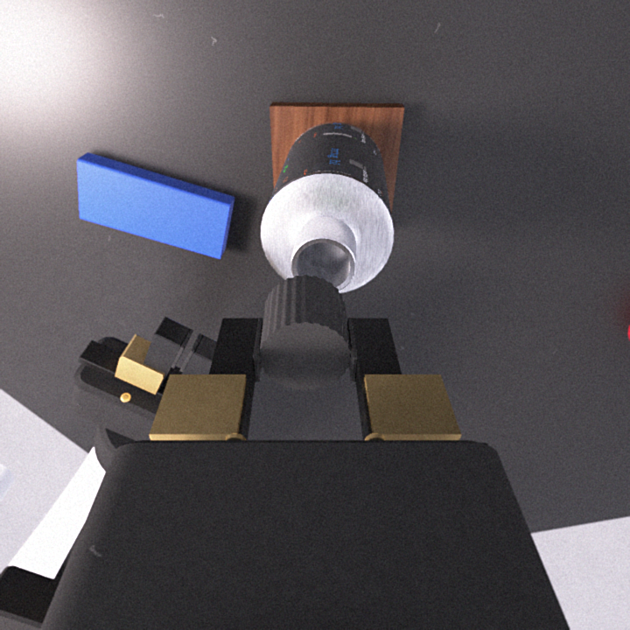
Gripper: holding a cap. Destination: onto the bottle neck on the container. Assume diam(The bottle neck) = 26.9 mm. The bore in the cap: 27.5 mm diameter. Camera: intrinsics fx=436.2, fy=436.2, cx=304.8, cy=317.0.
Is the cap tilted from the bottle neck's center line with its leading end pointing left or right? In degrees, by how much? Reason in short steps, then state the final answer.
Leading end at [305, 309]
20 mm back along its center line: [305, 342]
If it were straight, that would be at [299, 342]
The difference has a component of 5.2 px right
At about 2.84 px/mm, that's 5.2 / 2.84 = 1.8 mm
Its rear end leans asin(1.8 / 20) = 5° that way, so its leading end points left
Answer: Left, 5°
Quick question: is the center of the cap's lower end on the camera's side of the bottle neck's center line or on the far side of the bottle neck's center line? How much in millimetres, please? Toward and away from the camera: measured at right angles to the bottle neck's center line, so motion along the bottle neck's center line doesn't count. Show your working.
Leading end at [305, 309], bottle neck at [323, 267]
Gap along the axis ≈ 17.1 mm
Pushed straight on, it lands at [308, 285]
Its miss has a component of 19.7 px away from the camera
Scale that way ≈ 2.06 px/mm
Offset = 19.7 / 2.06 = 9.6 mm
Answer: Far side, 9.6 mm
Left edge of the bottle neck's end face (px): [291, 262]
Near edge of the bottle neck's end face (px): [327, 238]
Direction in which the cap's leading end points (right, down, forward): [0.00, -0.61, 0.80]
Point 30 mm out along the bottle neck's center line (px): [318, 310]
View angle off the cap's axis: 36°
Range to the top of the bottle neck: 17.9 cm
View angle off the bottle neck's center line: 31°
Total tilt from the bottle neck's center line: 5°
